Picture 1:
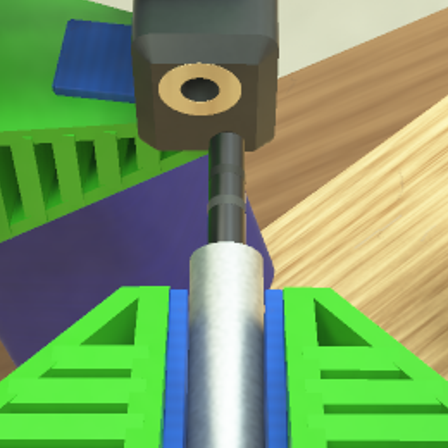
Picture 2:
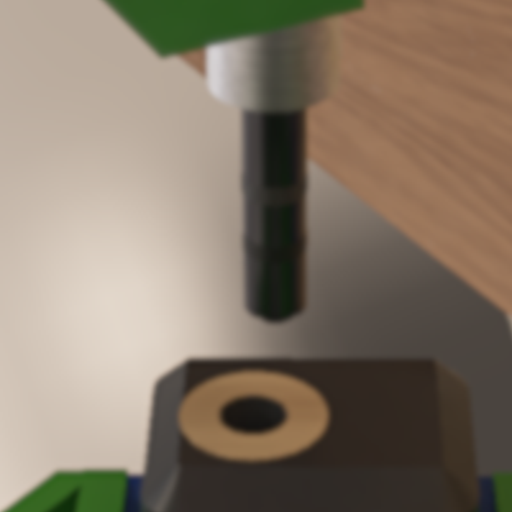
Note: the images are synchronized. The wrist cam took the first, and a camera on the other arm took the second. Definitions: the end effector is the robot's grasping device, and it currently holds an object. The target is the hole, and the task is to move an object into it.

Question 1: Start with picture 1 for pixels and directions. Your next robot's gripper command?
Move the object 2.7 mm to the left and 1.1 mm toward the viewer. Then push it straight in.
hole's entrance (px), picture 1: [200, 89]
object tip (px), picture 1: [226, 138]
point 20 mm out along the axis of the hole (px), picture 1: [197, 263]
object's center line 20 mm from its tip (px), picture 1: [226, 318]
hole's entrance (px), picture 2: [253, 415]
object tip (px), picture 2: [275, 311]
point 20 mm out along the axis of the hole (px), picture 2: [249, 88]
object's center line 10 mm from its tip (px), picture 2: [274, 150]
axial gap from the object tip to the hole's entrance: 5.1 mm
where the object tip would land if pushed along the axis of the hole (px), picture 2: [275, 387]
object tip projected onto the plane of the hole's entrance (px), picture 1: [227, 97]
